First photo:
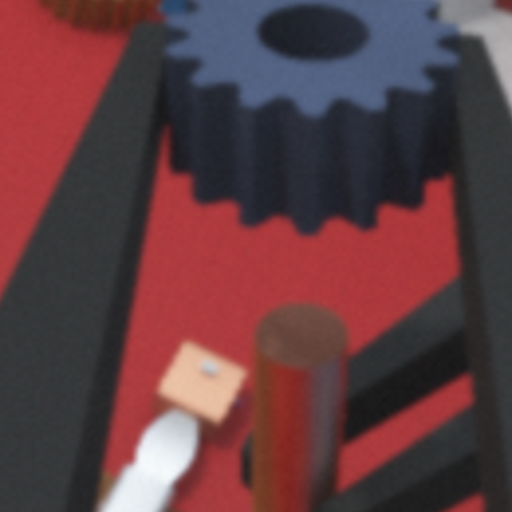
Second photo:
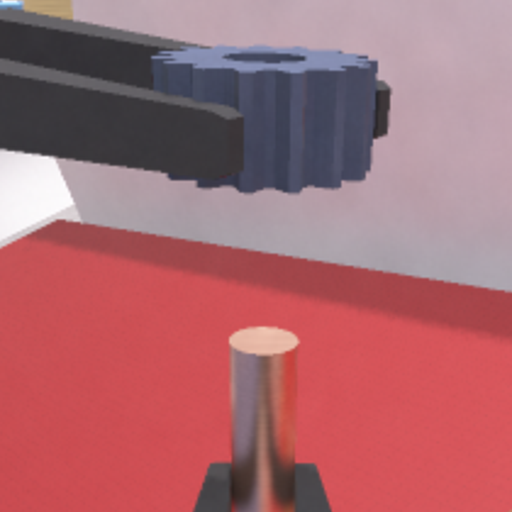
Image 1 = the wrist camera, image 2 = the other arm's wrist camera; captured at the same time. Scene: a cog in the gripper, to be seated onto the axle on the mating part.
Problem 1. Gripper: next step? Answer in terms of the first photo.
It's lined up and straight, so guide it straight on.
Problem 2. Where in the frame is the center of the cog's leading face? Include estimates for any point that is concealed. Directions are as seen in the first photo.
(308, 147)
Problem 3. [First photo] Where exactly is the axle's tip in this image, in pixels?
(301, 334)
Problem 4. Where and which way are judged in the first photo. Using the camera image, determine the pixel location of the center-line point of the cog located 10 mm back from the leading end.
(312, 61)
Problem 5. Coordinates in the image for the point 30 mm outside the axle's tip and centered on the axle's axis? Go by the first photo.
(310, 103)
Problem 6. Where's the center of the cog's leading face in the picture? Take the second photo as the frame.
(264, 167)
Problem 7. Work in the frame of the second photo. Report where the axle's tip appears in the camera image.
(263, 340)
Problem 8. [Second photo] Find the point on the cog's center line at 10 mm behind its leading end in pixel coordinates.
(265, 86)
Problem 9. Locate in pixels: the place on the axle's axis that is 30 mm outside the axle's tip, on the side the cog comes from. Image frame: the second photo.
(264, 126)
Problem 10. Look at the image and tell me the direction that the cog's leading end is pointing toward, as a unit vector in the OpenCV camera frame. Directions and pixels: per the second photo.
[-0.02, 0.86, 0.52]
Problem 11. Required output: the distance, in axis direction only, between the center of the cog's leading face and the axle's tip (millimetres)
24.8 mm
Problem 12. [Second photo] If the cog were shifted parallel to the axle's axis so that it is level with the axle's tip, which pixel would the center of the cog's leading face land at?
(263, 340)
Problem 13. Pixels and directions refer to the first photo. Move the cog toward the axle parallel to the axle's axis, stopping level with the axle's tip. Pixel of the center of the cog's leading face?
(301, 334)
